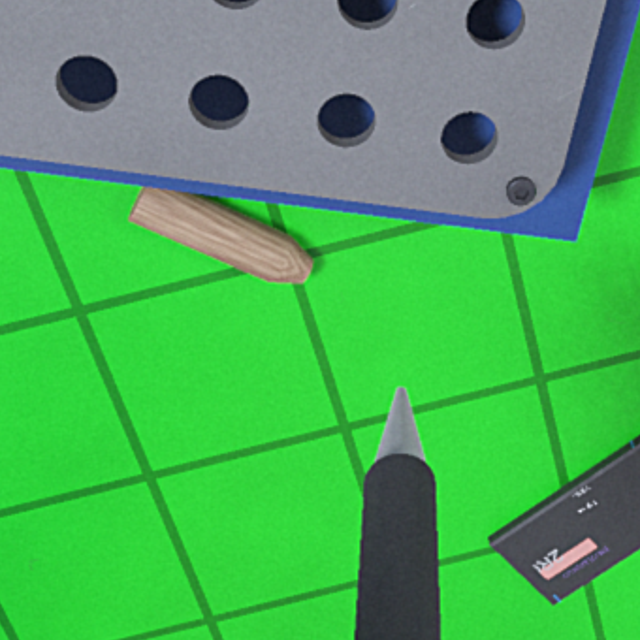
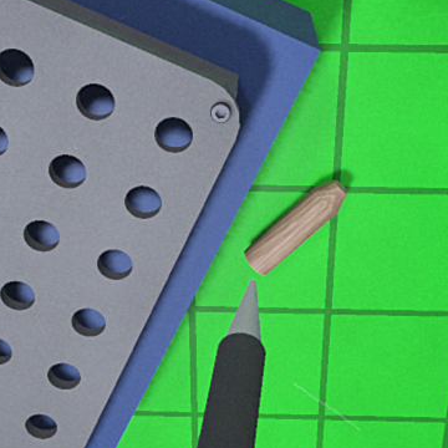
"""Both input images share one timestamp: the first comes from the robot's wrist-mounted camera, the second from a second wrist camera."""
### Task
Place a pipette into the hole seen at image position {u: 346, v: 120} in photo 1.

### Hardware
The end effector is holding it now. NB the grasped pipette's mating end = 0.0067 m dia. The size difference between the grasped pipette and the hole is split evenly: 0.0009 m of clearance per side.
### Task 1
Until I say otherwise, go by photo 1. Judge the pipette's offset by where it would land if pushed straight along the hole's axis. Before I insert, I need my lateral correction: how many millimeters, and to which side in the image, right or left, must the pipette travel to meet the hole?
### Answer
4.1 mm, left
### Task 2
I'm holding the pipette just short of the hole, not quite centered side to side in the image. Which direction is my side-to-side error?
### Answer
Rightward.
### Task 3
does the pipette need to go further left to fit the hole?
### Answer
yes
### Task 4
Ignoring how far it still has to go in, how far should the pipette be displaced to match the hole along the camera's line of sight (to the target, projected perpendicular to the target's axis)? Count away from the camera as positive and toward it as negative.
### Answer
-24.5 mm
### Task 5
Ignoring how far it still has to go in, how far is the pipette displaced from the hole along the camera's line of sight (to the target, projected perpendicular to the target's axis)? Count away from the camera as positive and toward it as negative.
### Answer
+24.5 mm
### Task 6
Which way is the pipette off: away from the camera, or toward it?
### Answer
away
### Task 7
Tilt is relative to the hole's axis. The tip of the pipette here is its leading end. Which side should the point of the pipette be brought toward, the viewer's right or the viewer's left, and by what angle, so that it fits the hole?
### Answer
The viewer's left, 4°
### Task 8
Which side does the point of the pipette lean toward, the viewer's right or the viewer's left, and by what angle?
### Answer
The viewer's right, 4°
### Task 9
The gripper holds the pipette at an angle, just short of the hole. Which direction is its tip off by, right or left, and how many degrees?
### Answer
Right, 4 degrees
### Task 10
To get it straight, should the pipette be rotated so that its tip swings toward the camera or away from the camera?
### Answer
Toward the camera
